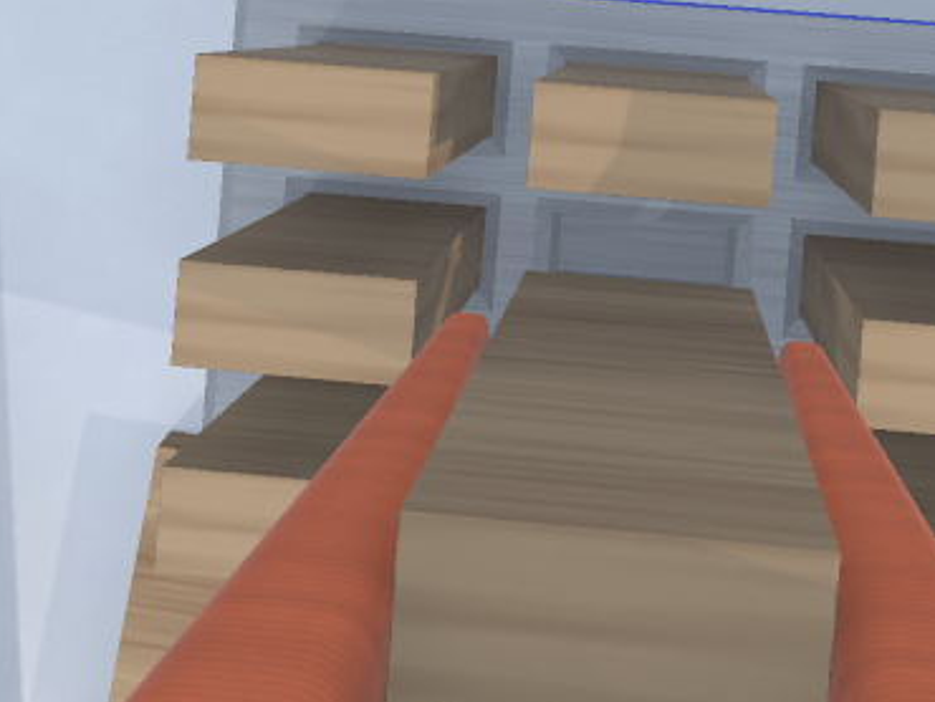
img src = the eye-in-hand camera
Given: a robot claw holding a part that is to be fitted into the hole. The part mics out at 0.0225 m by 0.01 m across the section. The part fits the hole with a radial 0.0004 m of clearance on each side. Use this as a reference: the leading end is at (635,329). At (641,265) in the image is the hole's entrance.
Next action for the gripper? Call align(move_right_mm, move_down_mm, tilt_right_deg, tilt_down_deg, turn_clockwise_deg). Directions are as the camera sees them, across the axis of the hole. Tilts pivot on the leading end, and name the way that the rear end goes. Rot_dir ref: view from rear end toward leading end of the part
align(0.2, 0.0, 0, 0, 0)
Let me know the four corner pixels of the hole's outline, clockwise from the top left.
(551,214), (738,230), (731,316), (544,300)
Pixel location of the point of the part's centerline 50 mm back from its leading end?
(621,504)
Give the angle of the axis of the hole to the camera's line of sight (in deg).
10 degrees
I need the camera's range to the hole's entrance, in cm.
18.0 cm
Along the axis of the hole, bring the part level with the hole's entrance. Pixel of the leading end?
(640,265)
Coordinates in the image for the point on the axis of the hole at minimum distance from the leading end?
(636,329)
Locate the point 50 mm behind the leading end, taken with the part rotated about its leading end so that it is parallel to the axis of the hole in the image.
(621,501)
